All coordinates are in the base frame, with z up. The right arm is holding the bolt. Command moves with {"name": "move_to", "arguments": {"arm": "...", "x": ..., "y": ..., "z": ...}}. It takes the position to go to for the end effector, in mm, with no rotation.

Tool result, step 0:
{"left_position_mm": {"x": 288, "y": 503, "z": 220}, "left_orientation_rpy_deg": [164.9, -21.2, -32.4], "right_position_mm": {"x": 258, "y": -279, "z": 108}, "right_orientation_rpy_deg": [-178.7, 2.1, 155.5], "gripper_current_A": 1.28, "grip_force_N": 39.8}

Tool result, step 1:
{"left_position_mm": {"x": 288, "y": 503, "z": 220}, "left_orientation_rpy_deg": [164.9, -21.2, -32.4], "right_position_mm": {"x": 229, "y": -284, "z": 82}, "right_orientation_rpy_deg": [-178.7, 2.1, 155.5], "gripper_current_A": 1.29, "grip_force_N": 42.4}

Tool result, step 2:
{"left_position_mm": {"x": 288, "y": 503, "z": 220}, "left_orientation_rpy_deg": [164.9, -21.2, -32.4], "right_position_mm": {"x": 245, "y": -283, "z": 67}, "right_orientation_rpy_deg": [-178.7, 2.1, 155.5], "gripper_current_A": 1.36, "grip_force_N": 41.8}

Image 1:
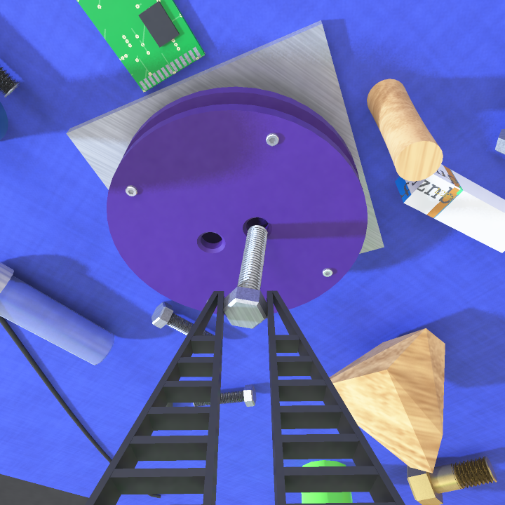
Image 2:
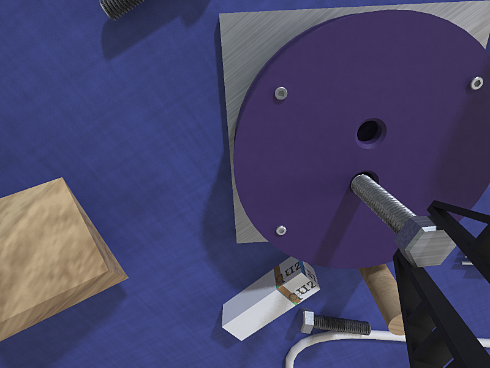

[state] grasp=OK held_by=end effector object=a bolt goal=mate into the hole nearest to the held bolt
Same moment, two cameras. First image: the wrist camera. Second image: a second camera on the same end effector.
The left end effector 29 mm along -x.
{"name": "move_to", "arguments": {"arm": "left", "x": 259, "y": 503, "z": 220}}
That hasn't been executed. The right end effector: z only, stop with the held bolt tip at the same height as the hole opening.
{"name": "move_to", "arguments": {"arm": "right", "x": 245, "y": -283, "z": 67}}
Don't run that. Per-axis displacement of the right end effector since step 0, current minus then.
{"x": -13, "y": -4, "z": -41}
